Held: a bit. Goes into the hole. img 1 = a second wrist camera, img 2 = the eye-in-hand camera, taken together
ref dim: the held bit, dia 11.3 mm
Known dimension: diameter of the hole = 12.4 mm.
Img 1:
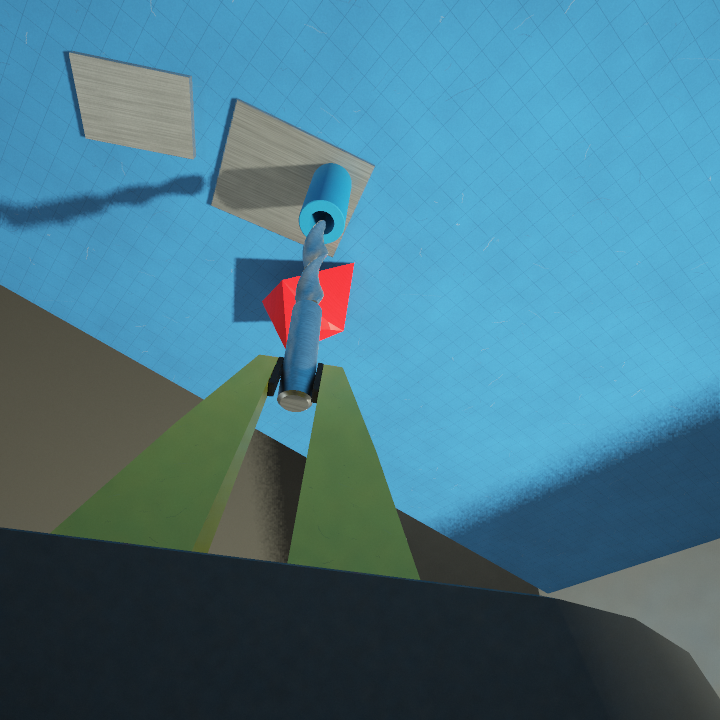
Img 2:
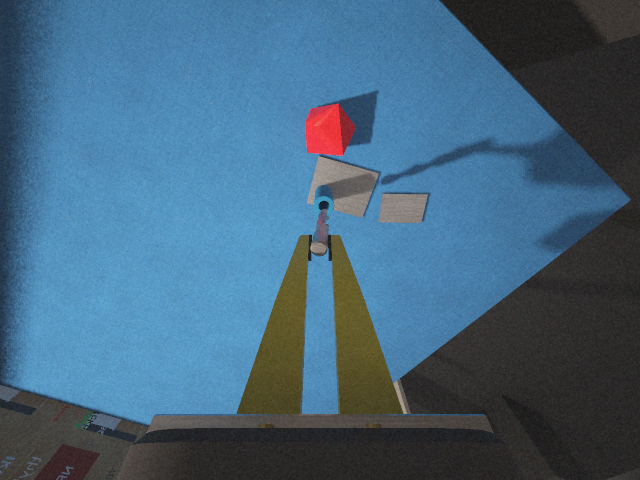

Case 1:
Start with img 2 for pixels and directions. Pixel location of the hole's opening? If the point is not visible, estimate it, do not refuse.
(324, 206)
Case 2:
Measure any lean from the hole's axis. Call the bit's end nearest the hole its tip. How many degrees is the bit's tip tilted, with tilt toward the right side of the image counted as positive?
3°
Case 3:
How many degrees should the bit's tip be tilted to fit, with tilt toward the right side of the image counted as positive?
-3°
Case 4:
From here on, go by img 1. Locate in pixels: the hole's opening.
(321, 223)
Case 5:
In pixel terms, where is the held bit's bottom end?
(318, 229)
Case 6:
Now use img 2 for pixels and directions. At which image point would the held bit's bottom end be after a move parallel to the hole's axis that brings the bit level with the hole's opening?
(324, 209)
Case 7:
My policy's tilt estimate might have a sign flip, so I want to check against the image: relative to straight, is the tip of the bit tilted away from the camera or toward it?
The tip is tilted away from the camera.
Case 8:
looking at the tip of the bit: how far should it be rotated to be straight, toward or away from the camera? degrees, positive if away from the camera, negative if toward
-7°
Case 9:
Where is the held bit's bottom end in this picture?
(324, 213)
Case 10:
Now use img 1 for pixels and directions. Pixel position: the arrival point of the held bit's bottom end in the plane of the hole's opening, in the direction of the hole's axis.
(322, 216)
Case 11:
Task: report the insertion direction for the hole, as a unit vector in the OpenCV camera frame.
[0.05, -0.65, 0.75]
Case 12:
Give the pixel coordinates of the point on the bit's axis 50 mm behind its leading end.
(308, 301)
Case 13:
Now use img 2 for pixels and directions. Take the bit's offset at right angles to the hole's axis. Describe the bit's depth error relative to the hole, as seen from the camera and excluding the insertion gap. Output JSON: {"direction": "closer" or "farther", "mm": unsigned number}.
{"direction": "farther", "mm": 3.5}
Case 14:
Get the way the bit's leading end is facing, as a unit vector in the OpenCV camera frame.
[0.05, -0.34, 0.94]
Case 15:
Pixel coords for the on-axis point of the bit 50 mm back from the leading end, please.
(322, 227)
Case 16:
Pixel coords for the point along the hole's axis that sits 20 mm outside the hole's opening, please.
(324, 212)
